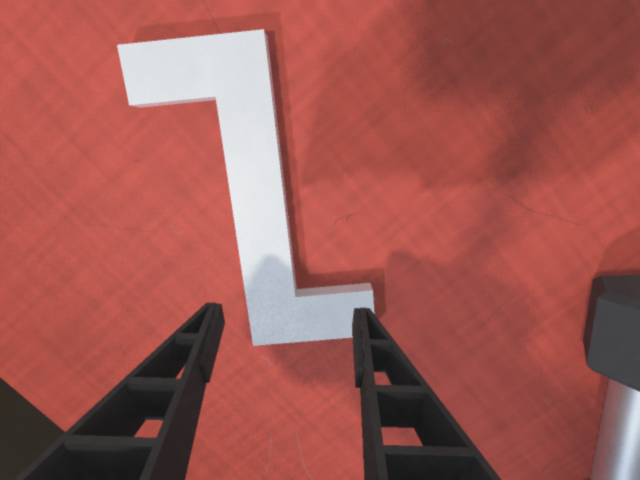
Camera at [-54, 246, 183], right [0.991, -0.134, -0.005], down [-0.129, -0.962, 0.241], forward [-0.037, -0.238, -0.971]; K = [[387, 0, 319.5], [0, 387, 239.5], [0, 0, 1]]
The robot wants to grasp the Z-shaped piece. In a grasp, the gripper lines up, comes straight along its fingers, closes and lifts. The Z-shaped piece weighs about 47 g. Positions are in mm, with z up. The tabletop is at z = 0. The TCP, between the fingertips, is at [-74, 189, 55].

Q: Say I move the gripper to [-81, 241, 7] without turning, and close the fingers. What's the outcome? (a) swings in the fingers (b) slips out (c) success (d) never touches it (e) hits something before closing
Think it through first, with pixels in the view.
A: Open fingertips: [213, 162] and [316, 165]
Their height above the table: 7 mm
Way in: clear.
The fingers overlap it by 6 mm from their tips.
Width at the pads: 24 mm
Once gripped, the pads press on it about 5° from head-on.
Weight: about 47 g
Center of mass: [259, 201]
The pads can hold that.
Answer: c

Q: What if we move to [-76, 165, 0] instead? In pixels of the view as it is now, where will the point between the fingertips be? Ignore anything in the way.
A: [301, 311]

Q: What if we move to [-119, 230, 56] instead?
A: [137, 217]
